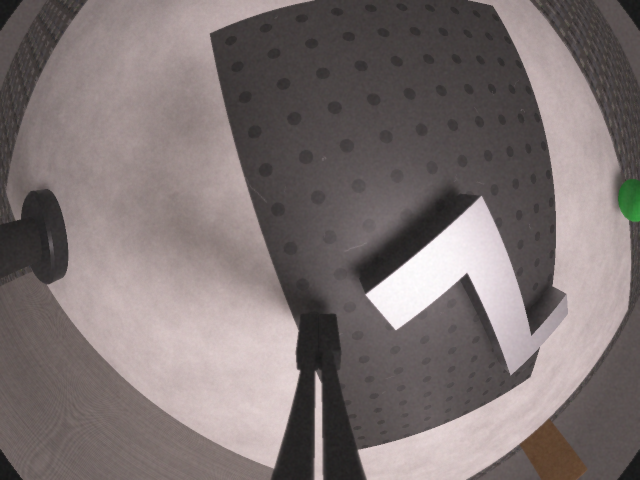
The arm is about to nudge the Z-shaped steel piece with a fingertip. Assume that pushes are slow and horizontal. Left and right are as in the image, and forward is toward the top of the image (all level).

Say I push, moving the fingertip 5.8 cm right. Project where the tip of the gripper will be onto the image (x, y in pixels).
(418, 318)

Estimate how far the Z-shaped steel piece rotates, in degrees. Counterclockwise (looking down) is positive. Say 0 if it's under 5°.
0
